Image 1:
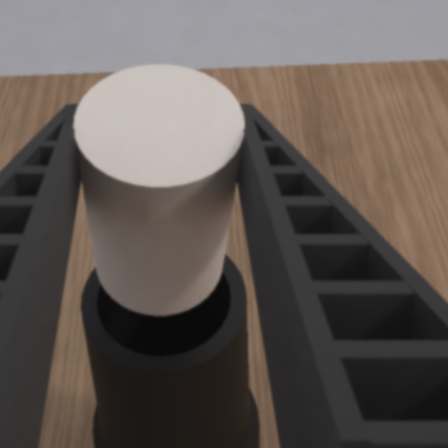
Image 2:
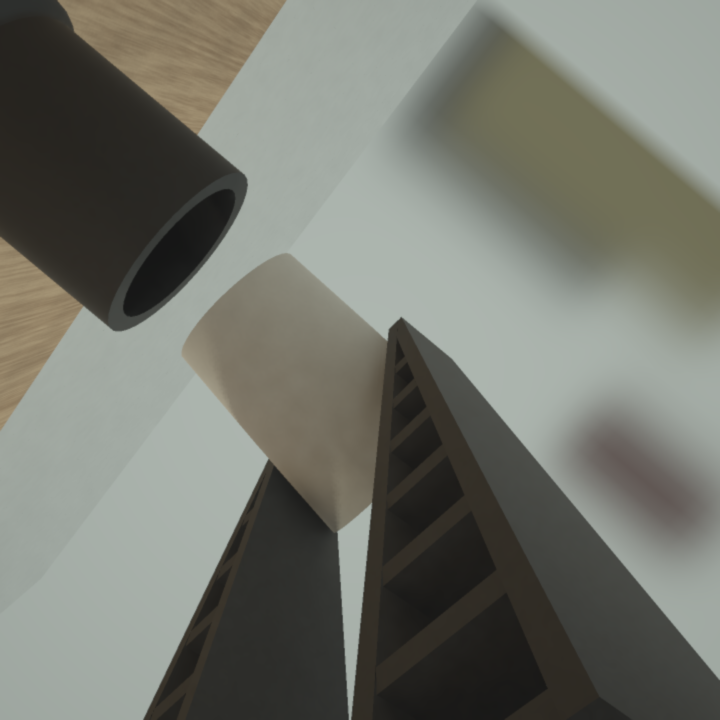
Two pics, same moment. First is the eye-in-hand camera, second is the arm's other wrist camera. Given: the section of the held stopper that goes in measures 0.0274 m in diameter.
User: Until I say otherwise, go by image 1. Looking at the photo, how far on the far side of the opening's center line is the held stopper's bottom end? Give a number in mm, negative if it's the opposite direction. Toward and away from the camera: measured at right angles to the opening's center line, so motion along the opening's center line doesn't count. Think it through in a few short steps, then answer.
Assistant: Image 1: leading end at [159, 257], opening at [163, 296]
Image 2: leading end at [238, 306], opening at [181, 254]
Let g be the gap along the axis, d the offset away from image 1's camera, and s the offset to the right in image 1
s ≈ -0.1 mm
In image 1 it looks 7.3 mm out along the axis: 0.64 g + 0.77 d = 7.3
In image 2 it looks 12.6 mm out along the axis: 0.96 g + 0.24 d + 0.12 s = 12.6
Solving: g = 13.6 mm, d = -1.8 mm
=> -1.8

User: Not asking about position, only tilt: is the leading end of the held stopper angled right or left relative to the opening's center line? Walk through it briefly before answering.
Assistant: Leading end at [159, 257]
30 mm back along its center line: [159, 152]
If it were straight, that would be at [147, 140]
The difference has a component of 10.1 px right
At about 5.63 px/mm, that's 10.1 / 5.63 = 1.8 mm
Its tail end leans asin(1.8 / 30) = 3° that way, so its leading end points left
=> left

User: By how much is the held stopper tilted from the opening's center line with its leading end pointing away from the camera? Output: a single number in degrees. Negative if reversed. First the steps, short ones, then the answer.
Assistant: Leading end at [159, 257]
30 mm back along its center line: [159, 152]
If it were straight, that would be at [147, 140]
The difference has a component of 12.2 px toward the camera
At about 3.73 px/mm, that's 12.2 / 3.73 = 3.3 mm
Its tail end leans asin(3.3 / 30) = 6° that way, so its leading end points away from the camera
=> 6
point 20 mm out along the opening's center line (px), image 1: [156, 227]
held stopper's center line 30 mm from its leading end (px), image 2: [362, 434]
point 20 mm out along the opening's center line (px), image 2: [271, 329]
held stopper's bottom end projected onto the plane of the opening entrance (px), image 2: [176, 255]
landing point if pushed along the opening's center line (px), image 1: [163, 304]

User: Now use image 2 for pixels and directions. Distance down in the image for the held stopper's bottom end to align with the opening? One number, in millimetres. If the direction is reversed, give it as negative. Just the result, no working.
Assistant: -0.7
